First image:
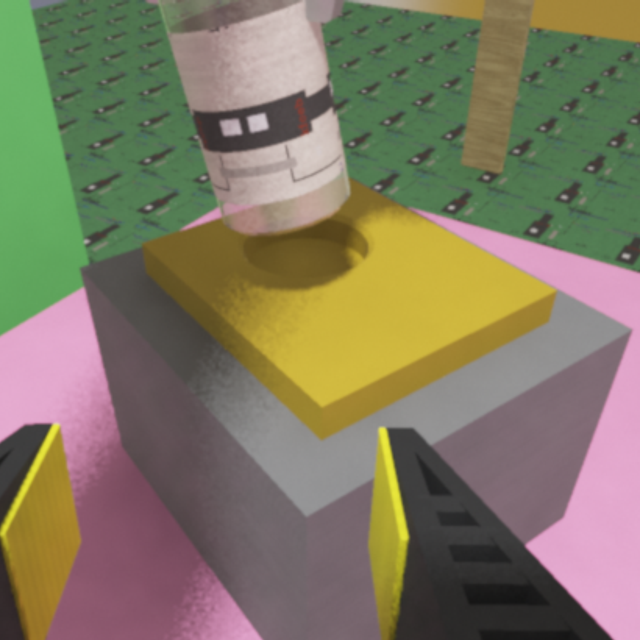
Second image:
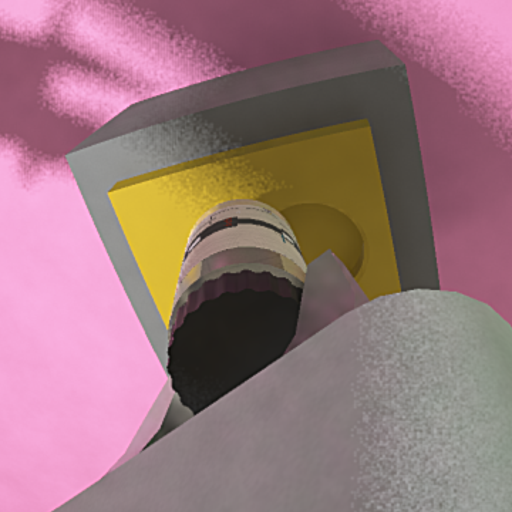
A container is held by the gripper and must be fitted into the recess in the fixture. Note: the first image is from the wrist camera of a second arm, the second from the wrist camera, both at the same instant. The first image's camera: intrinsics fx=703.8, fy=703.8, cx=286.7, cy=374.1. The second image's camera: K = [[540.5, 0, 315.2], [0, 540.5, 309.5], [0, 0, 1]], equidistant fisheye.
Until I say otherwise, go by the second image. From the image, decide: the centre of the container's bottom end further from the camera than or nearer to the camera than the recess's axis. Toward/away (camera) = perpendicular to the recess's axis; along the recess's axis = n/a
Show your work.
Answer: The second image: leading end at (241, 251), recess at (310, 255)
The first image: leading end at (287, 208), recess at (305, 241)
Let g be the gap along the axis, d the offset away from the second image's camera, and s the offset to the right in the second image
s ≈ -27.8 mm
In the second image it looks -1.1 mm out along the axis: 0.48 g + 0.87 d + 0.11 s = -1.1
In the first image it looks 10.3 mm out along the axis: 0.87 g + 0.12 d + 0.47 s = 10.3
Solving: g = 28.7 mm, d = -13.6 mm
Answer: Nearer
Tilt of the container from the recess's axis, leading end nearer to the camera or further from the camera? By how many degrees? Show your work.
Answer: If it were straight, the container would be seen about 29° from end-on
It's seen about 18° from end-on
Its back end leans 29 - 18 = 11° nearer to the camera, so its leading end points further from the camera
Answer: Further, 11°
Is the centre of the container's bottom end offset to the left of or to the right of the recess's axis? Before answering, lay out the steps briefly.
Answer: Leading end at (241, 251), recess at (310, 255)
Gap along the axis ≈ 28.7 mm
Pushed straight in, it lands at (249, 219)
Its miss has a component of 64.6 px to the left
Scale that way ≈ 2.32 px/mm
Offset = 64.6 / 2.32 = 27.8 mm
Answer: Left
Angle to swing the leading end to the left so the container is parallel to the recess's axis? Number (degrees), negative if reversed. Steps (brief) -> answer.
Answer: Leading end at (241, 251)
50 mm back along its center line: (245, 305)
If it were straight, that would be at (222, 329)
The difference has a component of 20.7 px to the right
At about 3.35 px/mm, that's 20.7 / 3.35 = 6.2 mm
Its back end leans asin(6.2 / 50) = 7° that way, so its leading end points to the left
Answer: -7
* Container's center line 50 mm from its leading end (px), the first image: (247, 43)
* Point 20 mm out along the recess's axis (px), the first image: (305, 192)
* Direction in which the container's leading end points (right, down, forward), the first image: [0.22, 0.80, 0.56]
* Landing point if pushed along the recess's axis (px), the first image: (288, 284)
